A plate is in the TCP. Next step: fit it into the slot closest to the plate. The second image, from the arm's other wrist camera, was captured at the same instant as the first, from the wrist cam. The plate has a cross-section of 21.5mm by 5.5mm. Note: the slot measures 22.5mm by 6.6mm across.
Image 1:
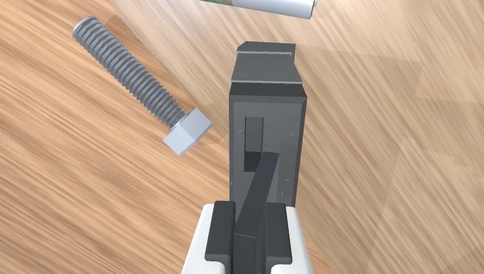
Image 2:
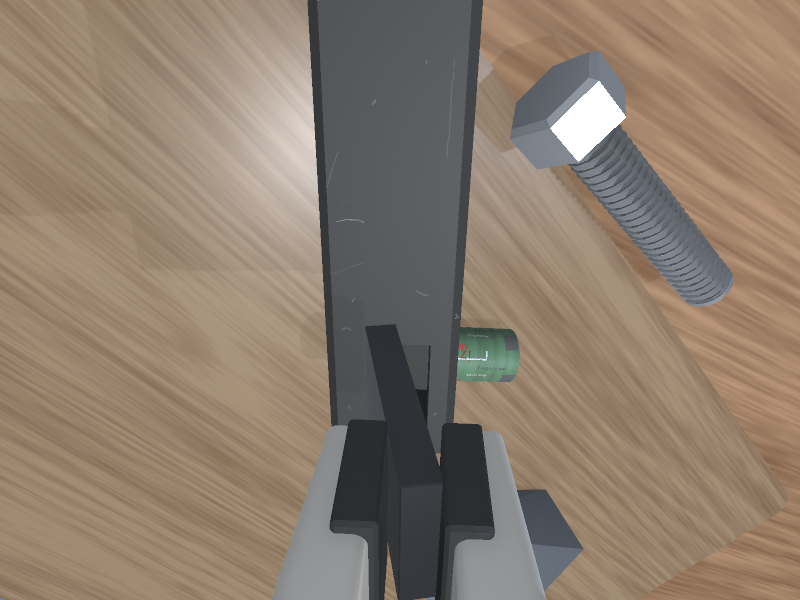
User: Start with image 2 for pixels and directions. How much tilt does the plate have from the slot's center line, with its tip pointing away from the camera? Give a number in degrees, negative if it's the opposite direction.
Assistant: 1.3
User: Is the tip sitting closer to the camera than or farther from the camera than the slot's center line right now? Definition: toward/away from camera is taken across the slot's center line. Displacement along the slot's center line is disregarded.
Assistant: closer
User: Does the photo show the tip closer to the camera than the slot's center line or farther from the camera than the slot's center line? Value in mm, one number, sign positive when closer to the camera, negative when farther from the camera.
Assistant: 9
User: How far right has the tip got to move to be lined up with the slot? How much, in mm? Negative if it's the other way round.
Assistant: 7
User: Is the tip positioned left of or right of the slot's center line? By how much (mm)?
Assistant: left, 7 mm
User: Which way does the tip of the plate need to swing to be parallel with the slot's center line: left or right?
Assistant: right
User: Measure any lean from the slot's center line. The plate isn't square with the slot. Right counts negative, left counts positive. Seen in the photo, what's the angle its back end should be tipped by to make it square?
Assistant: 11.5°
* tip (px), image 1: x=269, y=178
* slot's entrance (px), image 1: x=253, y=145
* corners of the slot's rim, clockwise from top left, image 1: x=244, y=116, x=264, y=117, x=261, y=172, x=243, y=171
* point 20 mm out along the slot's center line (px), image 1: x=252, y=176
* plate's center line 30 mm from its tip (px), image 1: x=251, y=240
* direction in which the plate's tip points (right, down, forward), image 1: [0.24, -0.44, 0.86]
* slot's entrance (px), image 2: x=412, y=391
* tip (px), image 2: x=380, y=373
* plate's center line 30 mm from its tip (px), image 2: x=407, y=492
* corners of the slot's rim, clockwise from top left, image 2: x=397, y=344, x=430, y=345, x=426, y=433, x=396, y=432
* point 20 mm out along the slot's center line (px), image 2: x=410, y=460
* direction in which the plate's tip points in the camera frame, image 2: [-0.16, -0.46, 0.88]
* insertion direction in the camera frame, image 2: [0.04, -0.47, 0.88]
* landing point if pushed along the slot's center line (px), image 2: x=383, y=353
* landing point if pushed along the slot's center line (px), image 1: x=269, y=167
